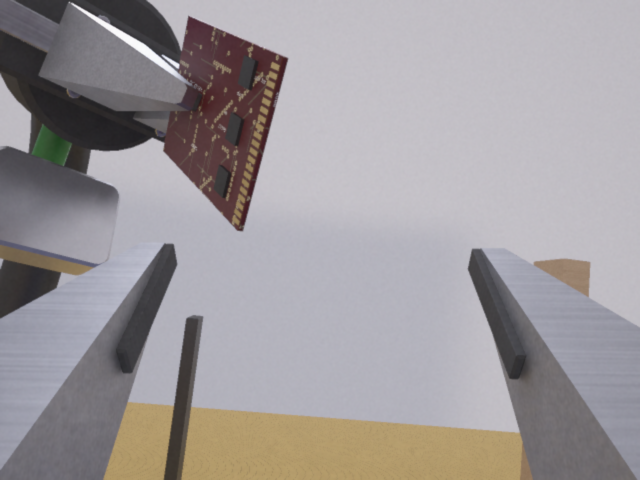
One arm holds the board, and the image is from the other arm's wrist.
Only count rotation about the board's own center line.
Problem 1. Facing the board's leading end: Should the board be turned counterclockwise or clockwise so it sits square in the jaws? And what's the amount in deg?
clockwise, 16.3 degrees
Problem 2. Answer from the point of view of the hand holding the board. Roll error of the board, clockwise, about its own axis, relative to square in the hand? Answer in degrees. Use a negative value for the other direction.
16.3
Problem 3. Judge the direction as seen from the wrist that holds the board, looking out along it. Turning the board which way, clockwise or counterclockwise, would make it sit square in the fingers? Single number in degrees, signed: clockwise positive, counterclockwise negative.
-16.3
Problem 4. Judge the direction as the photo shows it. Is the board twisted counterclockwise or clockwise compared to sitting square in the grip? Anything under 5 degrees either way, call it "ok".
counterclockwise
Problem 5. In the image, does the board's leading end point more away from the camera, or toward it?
toward
